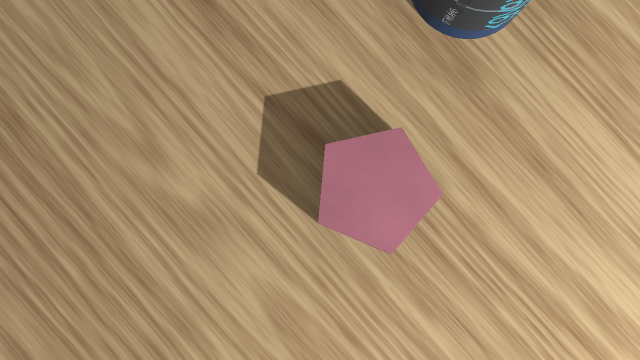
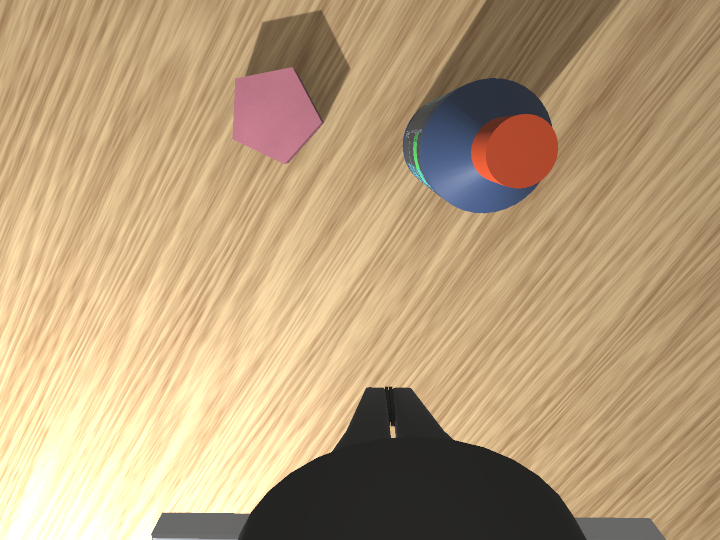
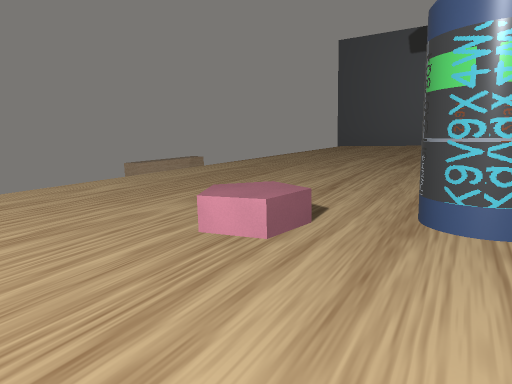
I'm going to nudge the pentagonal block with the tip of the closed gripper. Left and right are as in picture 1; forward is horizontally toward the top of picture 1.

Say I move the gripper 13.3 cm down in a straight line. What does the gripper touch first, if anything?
Nothing
